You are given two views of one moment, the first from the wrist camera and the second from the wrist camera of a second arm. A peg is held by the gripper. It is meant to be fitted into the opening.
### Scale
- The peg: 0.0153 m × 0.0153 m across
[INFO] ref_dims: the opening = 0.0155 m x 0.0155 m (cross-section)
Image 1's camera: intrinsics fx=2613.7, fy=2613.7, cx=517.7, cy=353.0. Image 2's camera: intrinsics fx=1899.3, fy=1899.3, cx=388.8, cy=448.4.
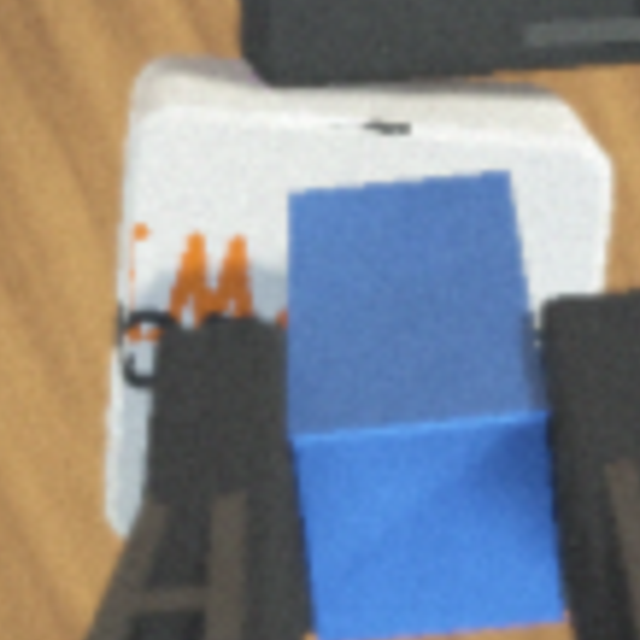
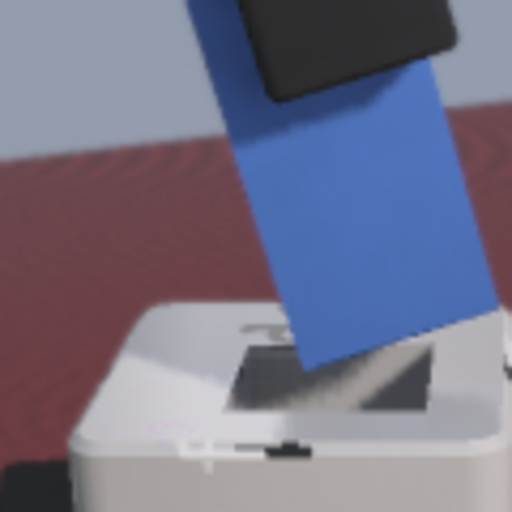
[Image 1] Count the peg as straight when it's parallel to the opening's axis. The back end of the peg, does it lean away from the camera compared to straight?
Yes
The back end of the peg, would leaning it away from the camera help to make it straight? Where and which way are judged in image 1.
No
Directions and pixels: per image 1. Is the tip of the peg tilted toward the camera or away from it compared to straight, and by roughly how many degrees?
Toward the camera, 13°
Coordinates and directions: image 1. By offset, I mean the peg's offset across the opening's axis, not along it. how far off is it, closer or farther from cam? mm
closer, 4.3 mm
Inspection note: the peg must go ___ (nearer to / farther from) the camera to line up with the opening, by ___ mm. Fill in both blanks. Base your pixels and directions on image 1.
Farther from, 4.3 mm
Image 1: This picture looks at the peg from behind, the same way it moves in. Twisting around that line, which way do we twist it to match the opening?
Clockwise.
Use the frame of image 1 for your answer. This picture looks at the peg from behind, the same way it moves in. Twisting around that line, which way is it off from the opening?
Counterclockwise.
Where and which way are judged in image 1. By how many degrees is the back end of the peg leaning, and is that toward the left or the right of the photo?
6°, toward the left.
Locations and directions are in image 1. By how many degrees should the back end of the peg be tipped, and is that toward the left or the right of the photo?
6°, toward the right.
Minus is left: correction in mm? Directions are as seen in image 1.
-1.7 mm
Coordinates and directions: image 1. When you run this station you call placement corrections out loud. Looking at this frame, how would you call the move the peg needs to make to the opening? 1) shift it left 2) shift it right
1
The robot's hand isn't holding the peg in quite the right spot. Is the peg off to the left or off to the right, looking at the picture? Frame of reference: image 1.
It's off to the right.
